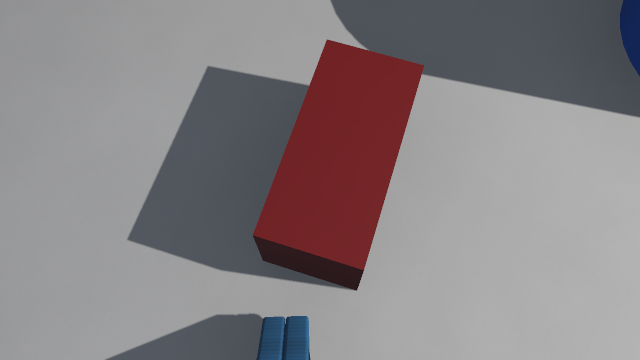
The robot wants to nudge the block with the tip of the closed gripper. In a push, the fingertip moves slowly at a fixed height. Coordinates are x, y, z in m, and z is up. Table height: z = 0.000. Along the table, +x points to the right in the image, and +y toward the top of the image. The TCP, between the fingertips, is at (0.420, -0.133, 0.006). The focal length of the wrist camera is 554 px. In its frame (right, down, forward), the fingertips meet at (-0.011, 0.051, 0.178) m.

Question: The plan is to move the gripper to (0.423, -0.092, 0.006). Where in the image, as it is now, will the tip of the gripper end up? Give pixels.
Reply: (296, 218)

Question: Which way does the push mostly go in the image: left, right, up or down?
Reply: up

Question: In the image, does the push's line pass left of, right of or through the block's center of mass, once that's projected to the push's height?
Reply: Left of it

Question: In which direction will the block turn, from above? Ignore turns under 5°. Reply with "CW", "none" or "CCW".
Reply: CW

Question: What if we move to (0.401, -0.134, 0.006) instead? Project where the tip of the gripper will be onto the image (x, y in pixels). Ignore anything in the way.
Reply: (227, 342)
